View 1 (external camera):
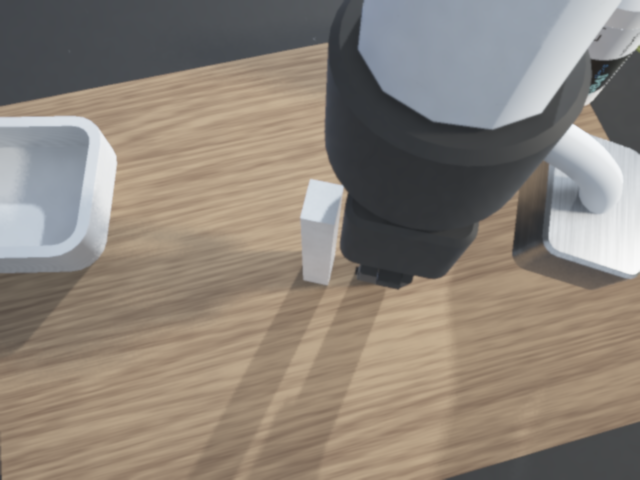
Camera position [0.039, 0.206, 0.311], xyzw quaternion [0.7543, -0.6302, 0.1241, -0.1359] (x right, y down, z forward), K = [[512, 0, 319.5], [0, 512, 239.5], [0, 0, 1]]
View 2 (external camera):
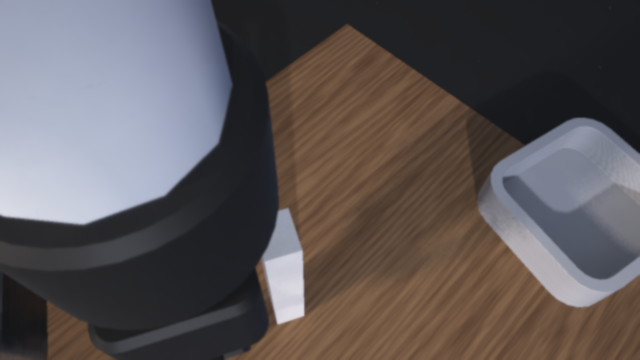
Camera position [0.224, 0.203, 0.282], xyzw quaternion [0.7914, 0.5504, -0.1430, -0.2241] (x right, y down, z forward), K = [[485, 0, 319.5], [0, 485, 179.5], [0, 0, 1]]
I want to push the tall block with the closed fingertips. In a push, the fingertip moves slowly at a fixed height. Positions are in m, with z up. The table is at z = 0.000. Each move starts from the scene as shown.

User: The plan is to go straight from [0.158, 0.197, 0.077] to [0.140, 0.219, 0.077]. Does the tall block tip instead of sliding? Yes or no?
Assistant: Yes

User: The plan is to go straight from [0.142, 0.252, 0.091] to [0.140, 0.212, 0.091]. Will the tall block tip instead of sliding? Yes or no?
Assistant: Yes
